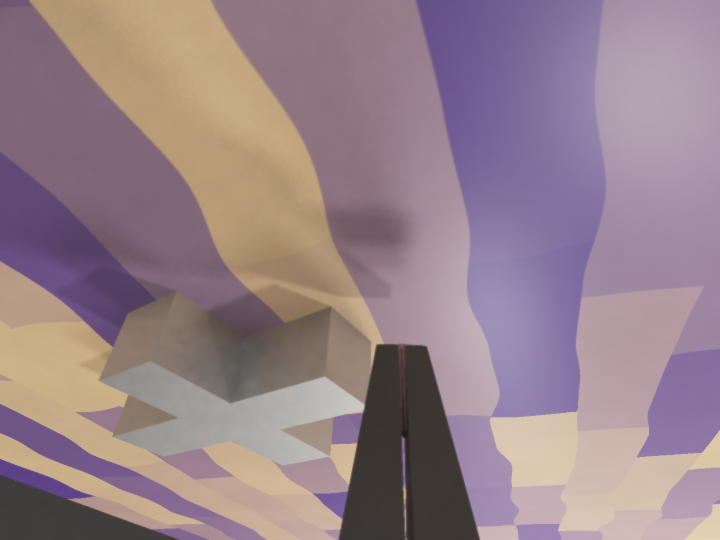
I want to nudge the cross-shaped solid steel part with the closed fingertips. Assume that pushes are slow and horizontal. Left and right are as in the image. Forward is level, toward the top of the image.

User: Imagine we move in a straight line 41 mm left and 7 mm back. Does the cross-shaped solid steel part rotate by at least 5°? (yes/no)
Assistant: yes

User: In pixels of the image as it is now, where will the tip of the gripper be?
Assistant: (262, 355)

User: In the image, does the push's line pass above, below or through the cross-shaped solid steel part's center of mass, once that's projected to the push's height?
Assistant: Above it

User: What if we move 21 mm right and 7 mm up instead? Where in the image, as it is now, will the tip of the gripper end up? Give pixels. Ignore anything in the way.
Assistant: (477, 373)

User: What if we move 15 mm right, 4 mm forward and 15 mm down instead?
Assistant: (448, 299)
